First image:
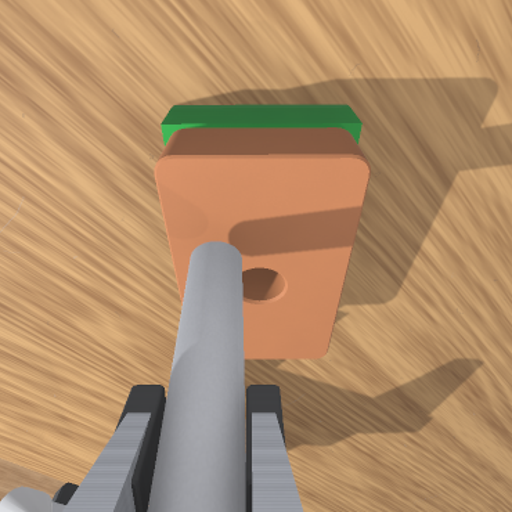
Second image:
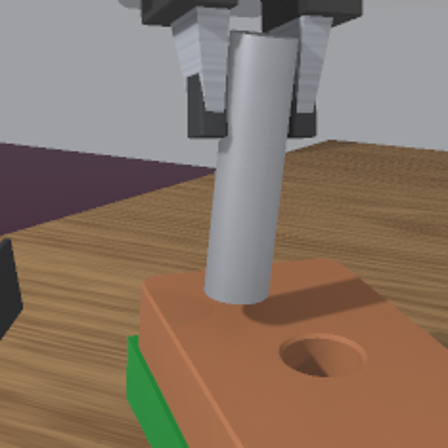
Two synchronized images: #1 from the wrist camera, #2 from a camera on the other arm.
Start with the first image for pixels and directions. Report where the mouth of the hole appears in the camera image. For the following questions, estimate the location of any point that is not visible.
[259, 287]

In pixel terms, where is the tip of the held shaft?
[216, 260]

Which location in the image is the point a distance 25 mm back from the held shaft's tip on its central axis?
[211, 322]

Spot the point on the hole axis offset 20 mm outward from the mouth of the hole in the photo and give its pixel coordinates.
[260, 330]

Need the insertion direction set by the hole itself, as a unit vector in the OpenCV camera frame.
[0.01, -0.55, 0.84]

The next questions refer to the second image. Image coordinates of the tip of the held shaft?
[236, 291]

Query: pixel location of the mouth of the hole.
[323, 353]

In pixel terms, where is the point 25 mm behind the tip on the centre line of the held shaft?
[245, 210]

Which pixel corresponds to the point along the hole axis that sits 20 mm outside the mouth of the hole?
[329, 287]

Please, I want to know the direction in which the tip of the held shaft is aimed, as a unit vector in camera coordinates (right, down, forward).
[-0.13, 0.97, 0.20]

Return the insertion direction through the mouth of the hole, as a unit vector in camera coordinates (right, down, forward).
[-0.10, 0.97, 0.23]

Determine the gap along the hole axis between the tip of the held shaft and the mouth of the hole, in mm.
9

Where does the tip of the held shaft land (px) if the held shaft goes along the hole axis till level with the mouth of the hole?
[234, 319]

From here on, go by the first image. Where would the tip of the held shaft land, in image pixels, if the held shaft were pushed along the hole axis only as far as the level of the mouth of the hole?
[218, 242]

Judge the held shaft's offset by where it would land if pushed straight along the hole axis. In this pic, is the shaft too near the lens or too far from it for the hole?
Too near

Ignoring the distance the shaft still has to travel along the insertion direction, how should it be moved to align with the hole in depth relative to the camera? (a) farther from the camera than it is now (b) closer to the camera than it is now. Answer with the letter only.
a

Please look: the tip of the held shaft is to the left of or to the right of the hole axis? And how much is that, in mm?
18 mm left

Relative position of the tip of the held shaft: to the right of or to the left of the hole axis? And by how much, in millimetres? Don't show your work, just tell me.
18 mm left

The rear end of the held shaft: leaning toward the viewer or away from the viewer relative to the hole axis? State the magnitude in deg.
1° toward

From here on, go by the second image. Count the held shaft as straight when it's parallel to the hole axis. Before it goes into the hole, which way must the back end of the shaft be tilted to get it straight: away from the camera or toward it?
The back end must be tilted 2° toward the camera.

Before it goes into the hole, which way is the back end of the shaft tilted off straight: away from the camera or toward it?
The back end is tilted 2° away from the camera.
